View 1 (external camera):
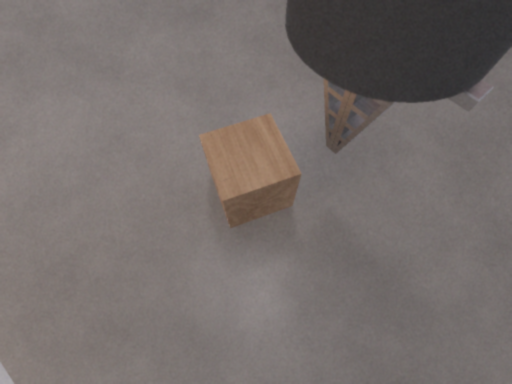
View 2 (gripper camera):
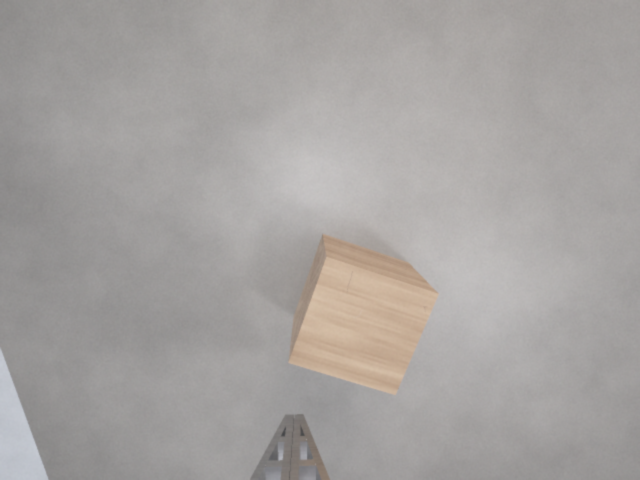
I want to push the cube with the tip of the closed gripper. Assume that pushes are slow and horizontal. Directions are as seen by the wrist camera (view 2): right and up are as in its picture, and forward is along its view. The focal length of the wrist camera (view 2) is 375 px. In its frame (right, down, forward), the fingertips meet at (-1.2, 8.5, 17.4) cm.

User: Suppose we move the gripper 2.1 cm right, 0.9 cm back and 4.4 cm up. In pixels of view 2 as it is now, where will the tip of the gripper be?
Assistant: (340, 333)

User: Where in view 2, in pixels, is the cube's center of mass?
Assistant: (355, 306)

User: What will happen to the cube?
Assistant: It slides, and turns clockwise by about 10° (seen from above).
